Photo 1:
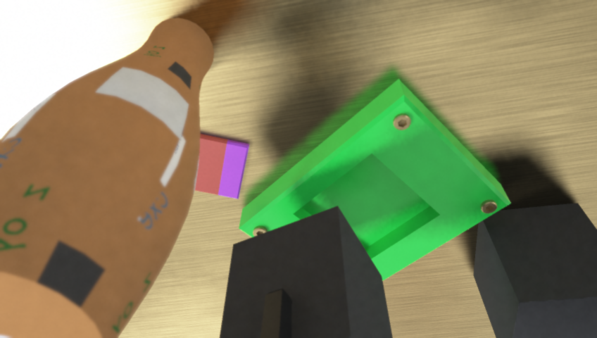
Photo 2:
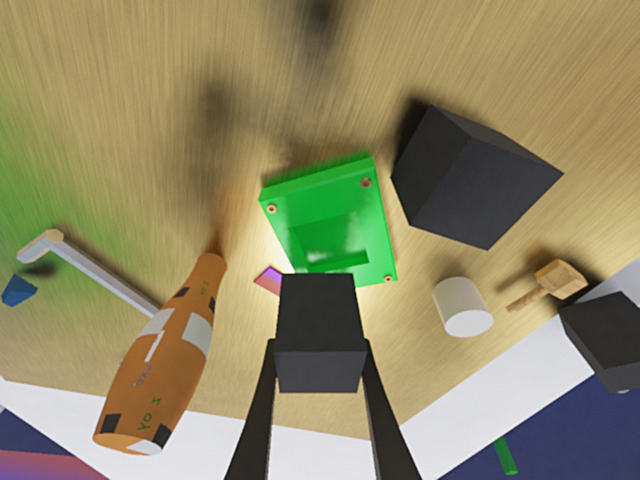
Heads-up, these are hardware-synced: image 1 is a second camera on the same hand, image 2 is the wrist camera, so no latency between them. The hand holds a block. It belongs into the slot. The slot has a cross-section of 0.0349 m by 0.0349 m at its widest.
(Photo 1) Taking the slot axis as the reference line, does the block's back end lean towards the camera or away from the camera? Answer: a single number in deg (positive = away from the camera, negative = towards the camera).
3

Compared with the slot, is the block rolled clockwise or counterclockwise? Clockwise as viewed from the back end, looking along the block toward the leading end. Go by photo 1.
clockwise

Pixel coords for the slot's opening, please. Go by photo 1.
(366, 214)

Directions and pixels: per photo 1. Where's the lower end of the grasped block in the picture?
(309, 260)

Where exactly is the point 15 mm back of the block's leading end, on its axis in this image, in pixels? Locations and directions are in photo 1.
(310, 301)

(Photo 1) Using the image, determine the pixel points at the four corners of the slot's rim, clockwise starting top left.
(292, 214), (371, 153), (440, 214), (361, 265)

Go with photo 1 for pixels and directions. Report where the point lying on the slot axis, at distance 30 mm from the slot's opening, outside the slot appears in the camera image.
(376, 284)

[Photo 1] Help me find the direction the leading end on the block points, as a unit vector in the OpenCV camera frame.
[0.00, -0.62, 0.79]

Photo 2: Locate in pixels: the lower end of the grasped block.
(316, 296)

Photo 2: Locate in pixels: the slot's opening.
(330, 246)

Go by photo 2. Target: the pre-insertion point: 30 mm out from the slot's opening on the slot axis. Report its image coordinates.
(330, 289)

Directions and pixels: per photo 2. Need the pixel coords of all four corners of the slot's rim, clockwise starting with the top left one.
(287, 228), (355, 211), (369, 263), (309, 275)

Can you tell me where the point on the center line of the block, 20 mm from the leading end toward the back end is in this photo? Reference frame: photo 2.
(317, 330)

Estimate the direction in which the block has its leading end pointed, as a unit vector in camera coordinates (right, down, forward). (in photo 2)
[0.00, -0.62, 0.79]

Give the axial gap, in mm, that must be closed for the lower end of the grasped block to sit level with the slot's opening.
19 mm

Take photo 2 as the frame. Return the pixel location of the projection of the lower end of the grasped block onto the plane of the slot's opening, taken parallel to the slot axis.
(317, 270)

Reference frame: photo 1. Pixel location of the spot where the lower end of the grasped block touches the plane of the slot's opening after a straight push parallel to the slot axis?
(310, 219)

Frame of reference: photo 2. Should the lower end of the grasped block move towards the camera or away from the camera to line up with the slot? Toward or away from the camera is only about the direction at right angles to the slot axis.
towards

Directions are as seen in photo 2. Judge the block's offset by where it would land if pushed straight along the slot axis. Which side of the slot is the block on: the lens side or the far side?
the far side
